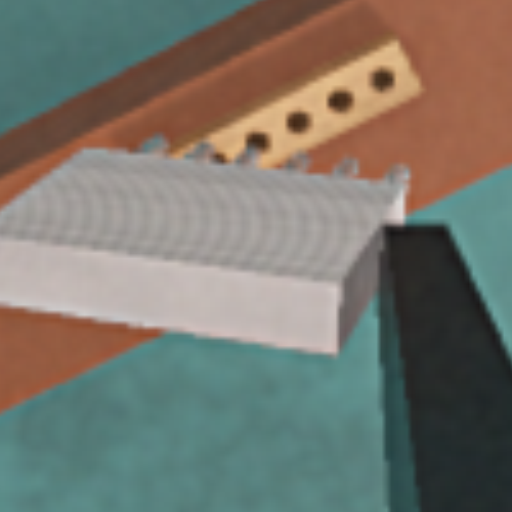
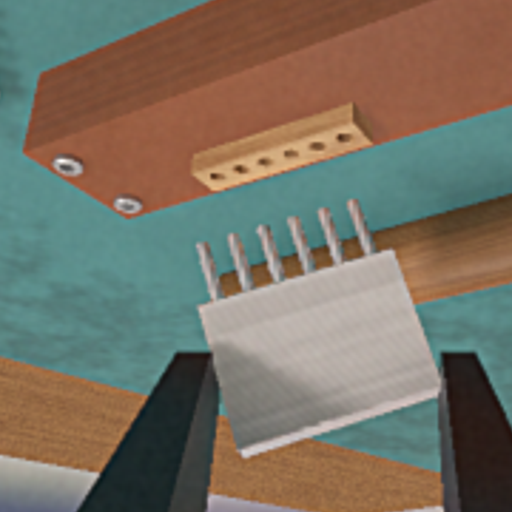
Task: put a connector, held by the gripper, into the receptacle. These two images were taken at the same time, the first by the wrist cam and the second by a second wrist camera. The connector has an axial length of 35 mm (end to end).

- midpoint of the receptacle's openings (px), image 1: (277, 133)
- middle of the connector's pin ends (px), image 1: (276, 158)
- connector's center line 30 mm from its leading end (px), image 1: (168, 271)
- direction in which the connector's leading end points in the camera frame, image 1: [0.31, -0.31, 0.90]
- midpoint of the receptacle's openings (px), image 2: (278, 159)
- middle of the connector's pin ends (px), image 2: (278, 223)
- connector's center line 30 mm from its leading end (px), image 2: (332, 393)
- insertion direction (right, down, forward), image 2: [0.02, -0.92, 0.39]
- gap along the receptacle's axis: 11.2 mm
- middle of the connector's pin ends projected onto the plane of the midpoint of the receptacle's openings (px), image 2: (282, 165)
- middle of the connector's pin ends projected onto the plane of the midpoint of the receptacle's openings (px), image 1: (273, 118)

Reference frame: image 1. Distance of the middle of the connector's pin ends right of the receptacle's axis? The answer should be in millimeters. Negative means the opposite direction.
-0.3

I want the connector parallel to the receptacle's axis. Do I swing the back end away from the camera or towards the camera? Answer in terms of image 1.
away

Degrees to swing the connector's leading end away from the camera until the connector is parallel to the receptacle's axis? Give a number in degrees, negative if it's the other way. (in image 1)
-5

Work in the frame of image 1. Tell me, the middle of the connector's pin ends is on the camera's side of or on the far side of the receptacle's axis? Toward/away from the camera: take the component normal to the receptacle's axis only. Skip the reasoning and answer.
camera's side

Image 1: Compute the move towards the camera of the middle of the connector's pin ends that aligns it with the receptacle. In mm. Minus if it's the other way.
-1.7

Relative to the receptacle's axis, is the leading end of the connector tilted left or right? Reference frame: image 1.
right

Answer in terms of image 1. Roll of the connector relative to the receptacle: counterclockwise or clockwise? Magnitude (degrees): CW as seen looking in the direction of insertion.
clockwise, 28 degrees
